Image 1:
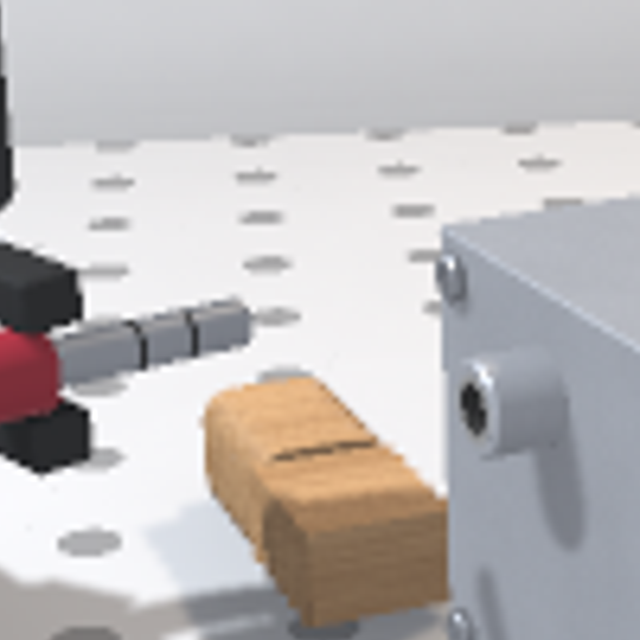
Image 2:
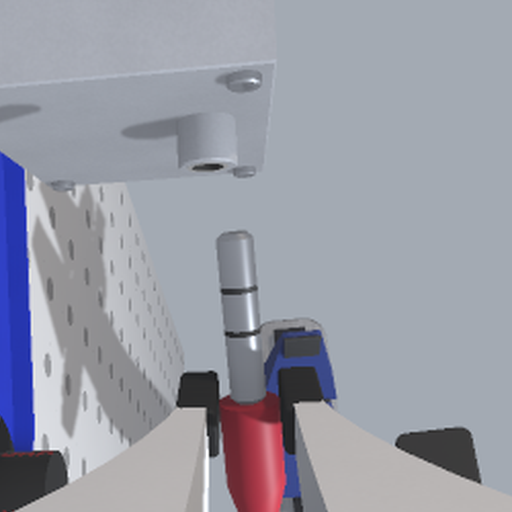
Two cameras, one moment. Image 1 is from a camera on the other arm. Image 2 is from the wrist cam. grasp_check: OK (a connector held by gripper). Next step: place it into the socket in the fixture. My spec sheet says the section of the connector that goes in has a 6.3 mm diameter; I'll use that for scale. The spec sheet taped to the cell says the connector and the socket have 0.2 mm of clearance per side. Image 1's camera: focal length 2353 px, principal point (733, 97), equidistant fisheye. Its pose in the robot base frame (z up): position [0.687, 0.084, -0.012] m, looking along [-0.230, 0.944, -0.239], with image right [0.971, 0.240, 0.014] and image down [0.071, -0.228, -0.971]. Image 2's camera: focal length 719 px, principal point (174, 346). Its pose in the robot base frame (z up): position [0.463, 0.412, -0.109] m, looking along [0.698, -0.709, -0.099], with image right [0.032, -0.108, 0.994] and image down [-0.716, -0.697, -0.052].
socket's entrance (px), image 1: (473, 409)
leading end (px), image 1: (244, 321)
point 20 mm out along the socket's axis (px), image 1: (318, 439)
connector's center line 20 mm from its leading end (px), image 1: (110, 351)
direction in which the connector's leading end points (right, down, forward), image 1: [0.69, -0.13, 0.71]
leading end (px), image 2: (233, 232)
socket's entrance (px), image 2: (207, 167)
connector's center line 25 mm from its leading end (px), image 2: (246, 373)
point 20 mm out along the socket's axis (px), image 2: (213, 262)
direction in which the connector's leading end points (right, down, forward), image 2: [-0.11, -0.96, -0.26]
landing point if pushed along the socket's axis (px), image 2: (228, 125)
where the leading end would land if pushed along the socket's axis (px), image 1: (374, 300)

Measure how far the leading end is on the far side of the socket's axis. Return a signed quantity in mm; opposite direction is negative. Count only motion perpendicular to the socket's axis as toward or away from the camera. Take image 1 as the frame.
25.8

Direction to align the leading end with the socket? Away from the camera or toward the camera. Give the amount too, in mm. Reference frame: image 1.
25.8 mm toward

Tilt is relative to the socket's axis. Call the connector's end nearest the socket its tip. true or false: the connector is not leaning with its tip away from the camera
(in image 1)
false

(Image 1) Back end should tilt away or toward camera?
away

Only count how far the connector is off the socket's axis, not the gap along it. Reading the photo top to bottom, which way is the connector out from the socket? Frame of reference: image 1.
Toward the top

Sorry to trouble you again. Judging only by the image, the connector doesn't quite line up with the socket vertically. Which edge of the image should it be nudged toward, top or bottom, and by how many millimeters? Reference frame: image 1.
Bottom, 15.6 mm

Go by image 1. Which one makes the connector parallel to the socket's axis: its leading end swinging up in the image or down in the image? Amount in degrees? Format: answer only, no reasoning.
3.4° down

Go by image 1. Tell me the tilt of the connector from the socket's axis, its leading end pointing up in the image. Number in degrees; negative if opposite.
3.4

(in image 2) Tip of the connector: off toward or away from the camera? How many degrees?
Toward, 14.3°

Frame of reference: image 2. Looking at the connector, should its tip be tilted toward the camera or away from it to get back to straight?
away
